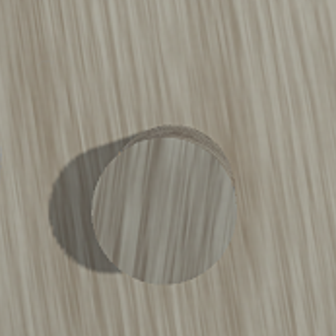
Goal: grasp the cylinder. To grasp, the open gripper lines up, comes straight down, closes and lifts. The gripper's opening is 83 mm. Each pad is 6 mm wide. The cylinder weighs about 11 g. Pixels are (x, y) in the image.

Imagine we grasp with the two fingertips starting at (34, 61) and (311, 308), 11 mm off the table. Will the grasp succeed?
Yes.
